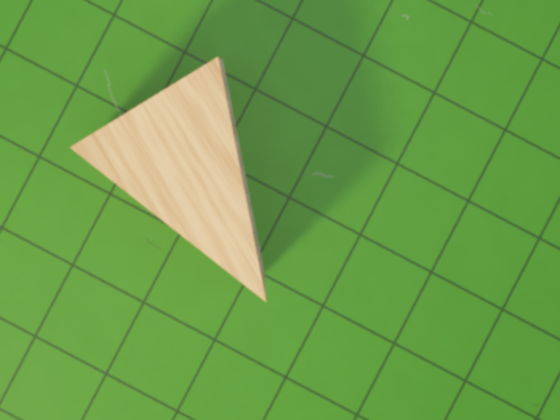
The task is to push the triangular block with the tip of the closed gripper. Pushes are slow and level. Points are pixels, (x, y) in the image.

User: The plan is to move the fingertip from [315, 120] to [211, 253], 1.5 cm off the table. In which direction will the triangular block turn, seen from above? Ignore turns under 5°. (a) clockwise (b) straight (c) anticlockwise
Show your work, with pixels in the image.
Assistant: In the image, it goes mostly down.
The center of mass is at [189, 162].
The push's line passes right of the center of mass.
Pushing down, right of the center of mass, turns it clockwise.
Answer: a
